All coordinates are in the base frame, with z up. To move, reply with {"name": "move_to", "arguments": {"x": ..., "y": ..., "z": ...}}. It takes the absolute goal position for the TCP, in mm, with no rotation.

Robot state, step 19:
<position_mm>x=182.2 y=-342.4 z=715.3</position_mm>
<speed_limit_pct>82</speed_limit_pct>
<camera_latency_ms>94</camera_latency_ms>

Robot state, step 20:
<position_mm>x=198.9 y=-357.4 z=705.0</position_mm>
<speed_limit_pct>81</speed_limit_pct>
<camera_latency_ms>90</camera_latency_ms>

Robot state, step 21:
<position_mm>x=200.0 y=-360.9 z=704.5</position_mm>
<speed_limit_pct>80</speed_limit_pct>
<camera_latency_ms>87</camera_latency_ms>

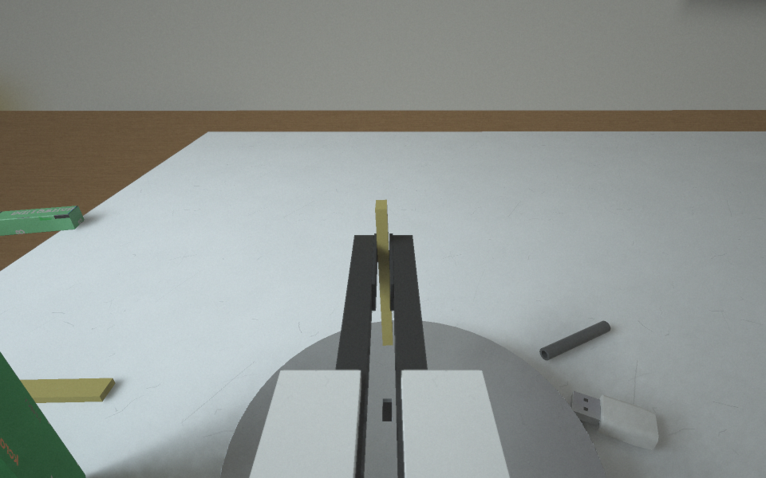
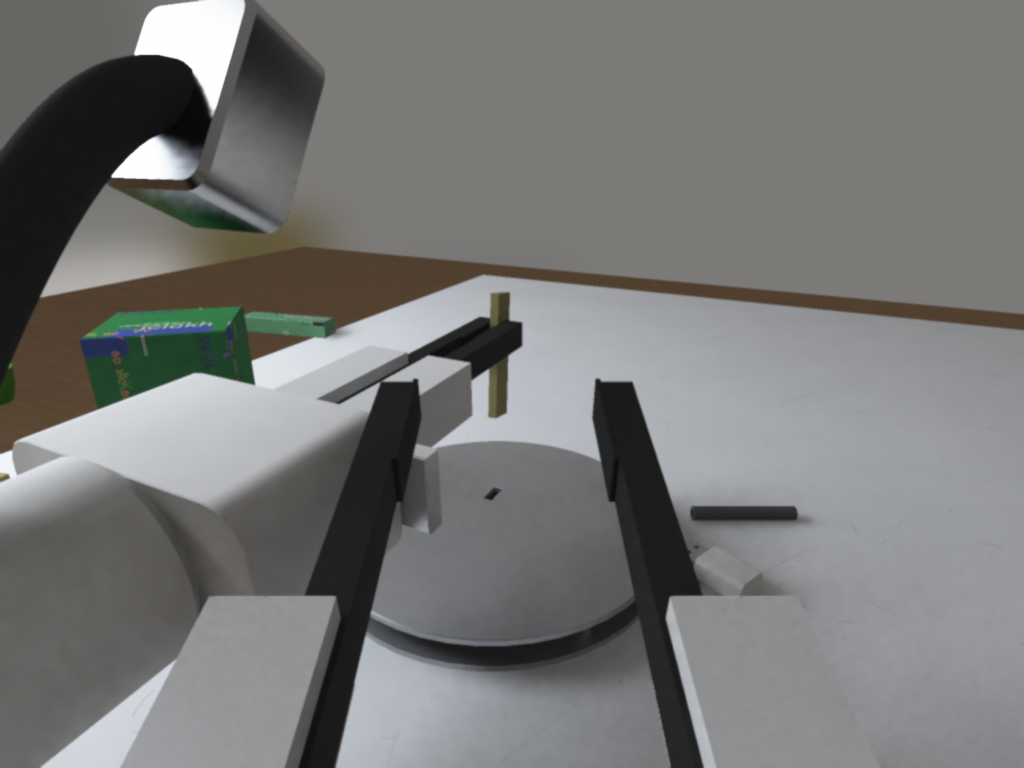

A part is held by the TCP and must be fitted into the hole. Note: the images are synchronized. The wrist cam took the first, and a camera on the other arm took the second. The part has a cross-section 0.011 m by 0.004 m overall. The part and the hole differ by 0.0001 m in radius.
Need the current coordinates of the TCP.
x=200.0 y=-360.9 z=704.5
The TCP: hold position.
{"name": "move_to", "arguments": {"x": 200.0, "y": -360.9, "z": 704.5}}
